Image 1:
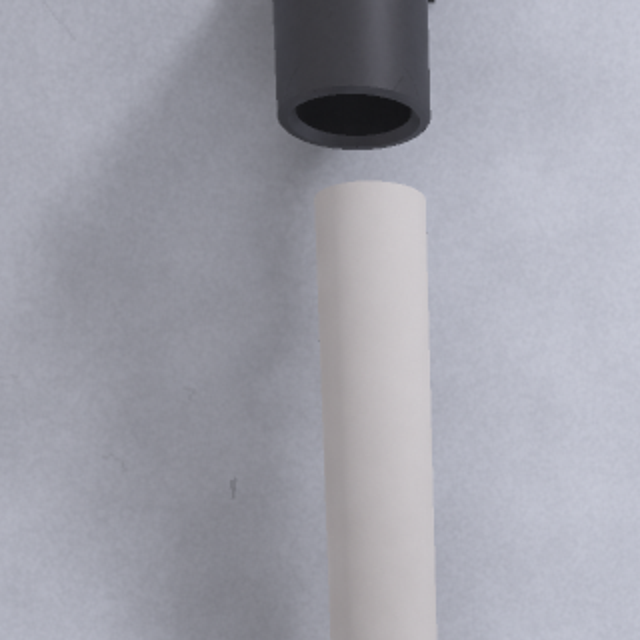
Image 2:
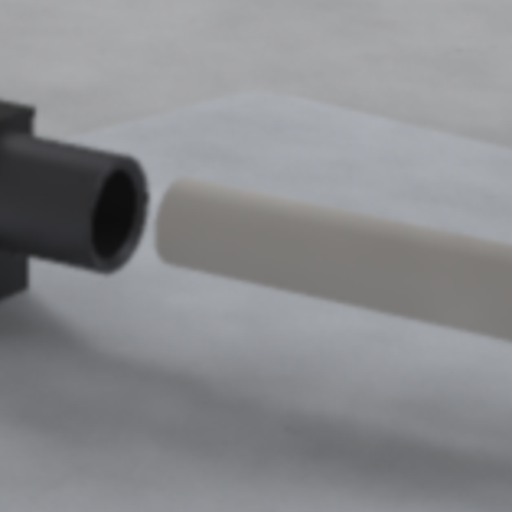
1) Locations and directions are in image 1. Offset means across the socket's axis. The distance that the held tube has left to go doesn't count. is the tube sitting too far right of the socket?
yes
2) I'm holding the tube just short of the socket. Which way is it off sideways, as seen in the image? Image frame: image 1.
Right.
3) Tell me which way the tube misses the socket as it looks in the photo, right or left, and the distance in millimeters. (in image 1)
Right, 1.8 millimeters
